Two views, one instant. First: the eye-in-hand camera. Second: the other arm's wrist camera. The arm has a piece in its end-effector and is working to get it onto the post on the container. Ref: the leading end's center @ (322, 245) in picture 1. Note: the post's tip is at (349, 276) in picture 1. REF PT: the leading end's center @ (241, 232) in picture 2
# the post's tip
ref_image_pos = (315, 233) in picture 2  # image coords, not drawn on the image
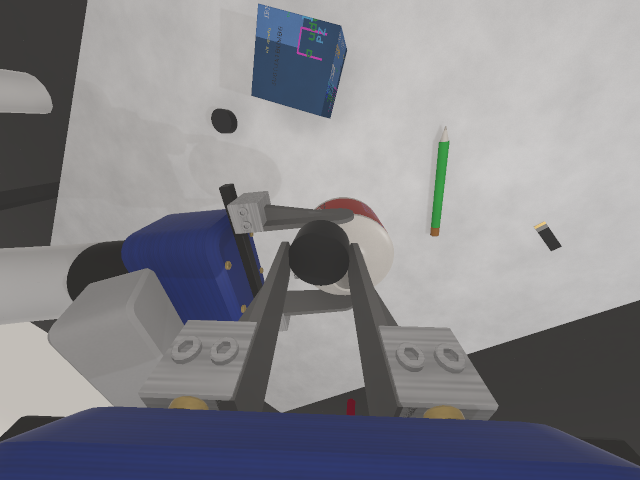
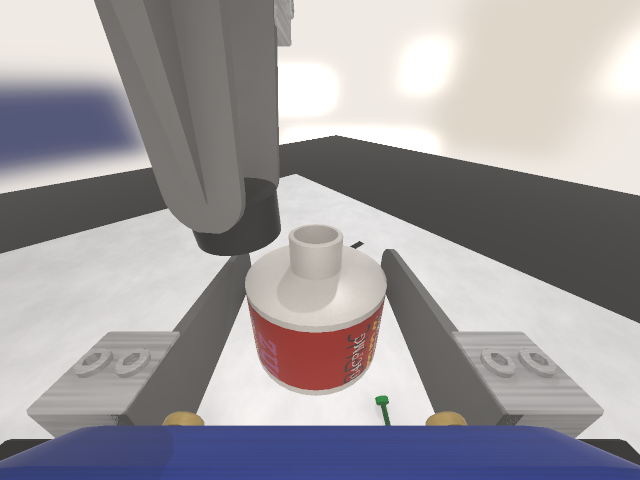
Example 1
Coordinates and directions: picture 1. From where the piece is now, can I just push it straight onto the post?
Not yet. Swing the piece's back end 7° right, pivoting on its leading end. Shift the piece 13 mm right and 27 mm away from the camera. Then slide it straight on.
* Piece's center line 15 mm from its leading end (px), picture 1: (318, 260)
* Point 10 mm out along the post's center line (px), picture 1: (351, 287)
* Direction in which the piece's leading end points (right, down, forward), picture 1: [0.15, -0.45, 0.88]
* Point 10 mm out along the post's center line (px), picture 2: (315, 211)
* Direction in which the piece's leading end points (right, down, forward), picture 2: [0.01, 0.84, 0.55]
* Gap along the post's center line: 7 mm
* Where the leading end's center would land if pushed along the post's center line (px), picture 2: (244, 249)
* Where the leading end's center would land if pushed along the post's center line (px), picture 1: (322, 239)
